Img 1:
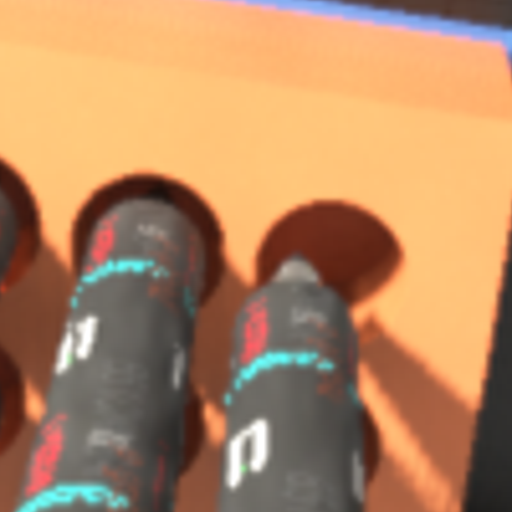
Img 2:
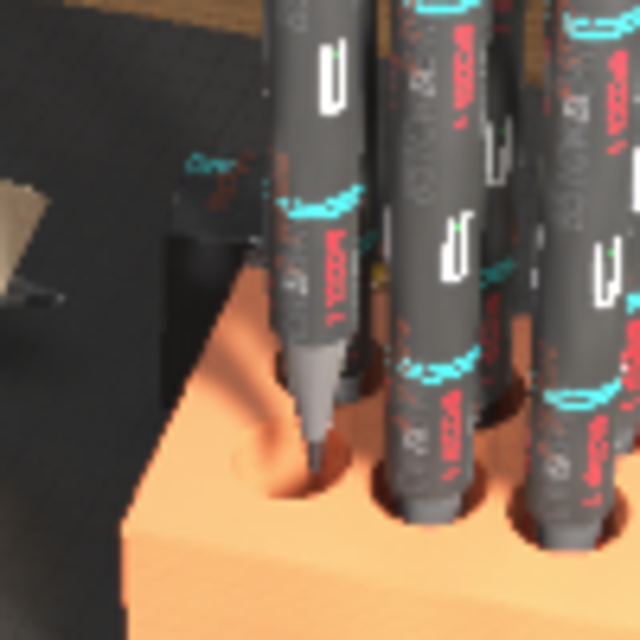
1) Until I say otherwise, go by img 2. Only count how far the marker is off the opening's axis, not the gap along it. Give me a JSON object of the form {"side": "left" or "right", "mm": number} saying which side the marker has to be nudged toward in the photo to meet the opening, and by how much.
{"side": "left", "mm": 3.4}
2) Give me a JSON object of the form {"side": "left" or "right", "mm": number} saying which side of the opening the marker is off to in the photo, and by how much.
{"side": "right", "mm": 3.4}
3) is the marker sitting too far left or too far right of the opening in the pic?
too far right
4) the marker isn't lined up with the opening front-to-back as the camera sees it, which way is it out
forward, toward the camera
